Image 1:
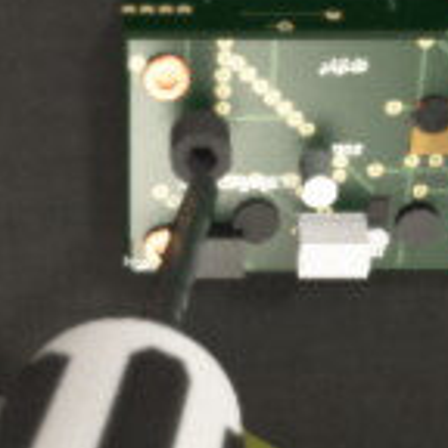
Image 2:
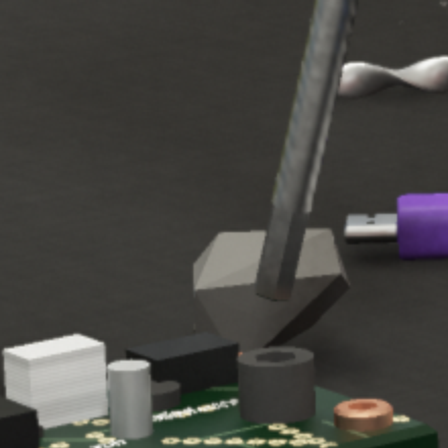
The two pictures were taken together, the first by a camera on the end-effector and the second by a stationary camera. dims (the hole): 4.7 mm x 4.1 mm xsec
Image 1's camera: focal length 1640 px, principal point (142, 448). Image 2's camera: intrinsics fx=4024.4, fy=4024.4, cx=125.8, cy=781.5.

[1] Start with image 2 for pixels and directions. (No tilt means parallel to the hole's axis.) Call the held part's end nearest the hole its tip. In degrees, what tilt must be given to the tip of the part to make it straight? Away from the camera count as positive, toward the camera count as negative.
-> -8°
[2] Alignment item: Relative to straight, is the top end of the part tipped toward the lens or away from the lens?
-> The top end is tipped 8° toward the lens.
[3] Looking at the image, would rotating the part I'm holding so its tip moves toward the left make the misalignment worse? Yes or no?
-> Yes
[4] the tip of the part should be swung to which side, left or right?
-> right
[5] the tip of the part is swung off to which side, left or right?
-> left
